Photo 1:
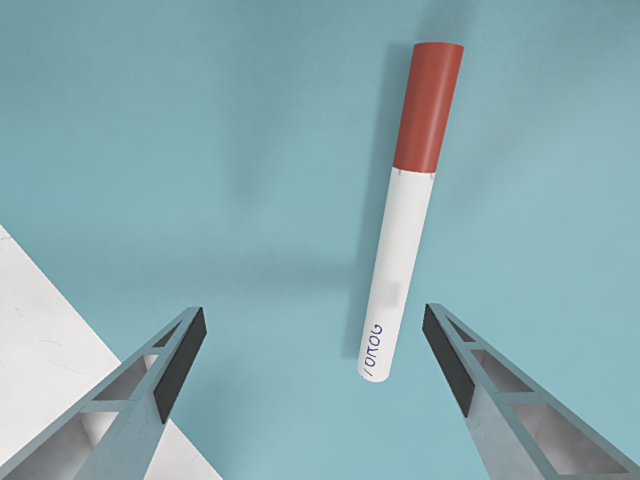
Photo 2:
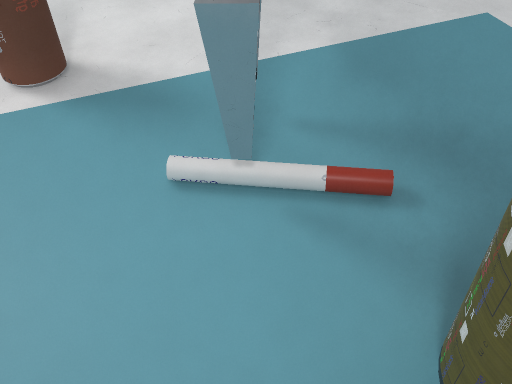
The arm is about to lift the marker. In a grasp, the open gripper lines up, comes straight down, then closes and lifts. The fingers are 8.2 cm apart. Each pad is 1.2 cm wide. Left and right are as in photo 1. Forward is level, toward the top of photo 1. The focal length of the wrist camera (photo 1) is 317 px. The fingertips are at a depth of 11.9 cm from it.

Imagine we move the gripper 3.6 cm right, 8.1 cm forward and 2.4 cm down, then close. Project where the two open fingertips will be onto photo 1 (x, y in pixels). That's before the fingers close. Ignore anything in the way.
(299, 81) and (534, 81)

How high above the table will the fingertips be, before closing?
0.7 cm

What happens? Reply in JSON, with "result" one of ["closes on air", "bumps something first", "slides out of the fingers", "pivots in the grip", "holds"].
{"result": "holds"}
